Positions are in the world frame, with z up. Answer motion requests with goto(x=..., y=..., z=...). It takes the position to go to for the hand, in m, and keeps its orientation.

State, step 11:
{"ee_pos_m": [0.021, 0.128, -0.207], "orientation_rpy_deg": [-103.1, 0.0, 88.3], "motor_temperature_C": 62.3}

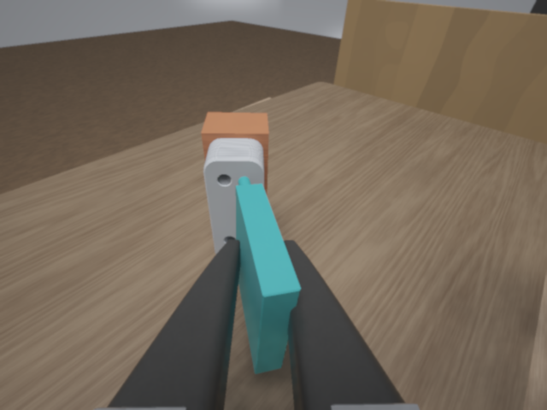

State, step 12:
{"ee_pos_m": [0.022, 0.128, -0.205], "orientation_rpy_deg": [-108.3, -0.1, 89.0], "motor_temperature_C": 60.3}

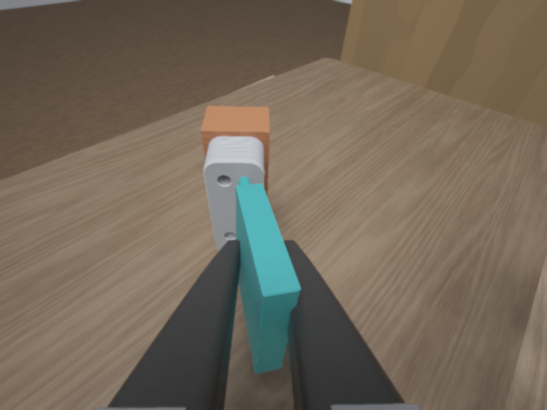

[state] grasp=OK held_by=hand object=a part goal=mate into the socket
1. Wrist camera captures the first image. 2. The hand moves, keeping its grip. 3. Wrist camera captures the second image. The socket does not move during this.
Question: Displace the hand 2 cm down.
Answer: goto(x=0.022, y=0.128, z=-0.225)
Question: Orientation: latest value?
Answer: [-108.3, -0.1, 89.0]
